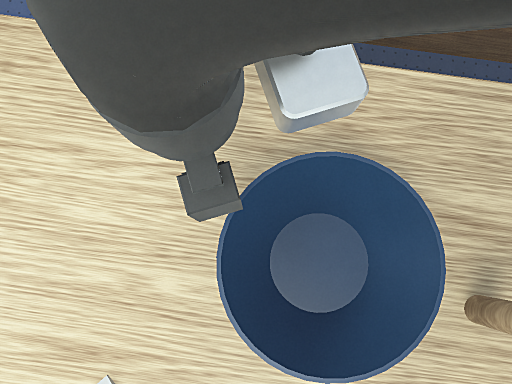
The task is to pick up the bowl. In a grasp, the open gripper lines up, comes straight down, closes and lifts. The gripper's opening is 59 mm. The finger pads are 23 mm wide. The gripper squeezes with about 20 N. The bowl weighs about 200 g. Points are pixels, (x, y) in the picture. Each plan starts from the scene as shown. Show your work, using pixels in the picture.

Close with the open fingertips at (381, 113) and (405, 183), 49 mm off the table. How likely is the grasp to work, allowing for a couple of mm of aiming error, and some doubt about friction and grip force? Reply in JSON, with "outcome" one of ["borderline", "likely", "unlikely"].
Way in: a finger hits the bowl at (413, 190).
Answer: {"outcome": "unlikely"}

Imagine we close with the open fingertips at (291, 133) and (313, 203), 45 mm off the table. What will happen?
Way in: clear.
The fingers overlap it by 25 mm from their tips.
Width at the pads: 19 mm
Once gripped, the pads press on it about 30° from head-on.
Weight: about 200 g
Center of mass: (323, 263), 75 mm horizontally from the middle of where it's gripped
That's more twist than the pads can resist.
Answer: It swings in the fingers, since they grip too far from its center of mass.
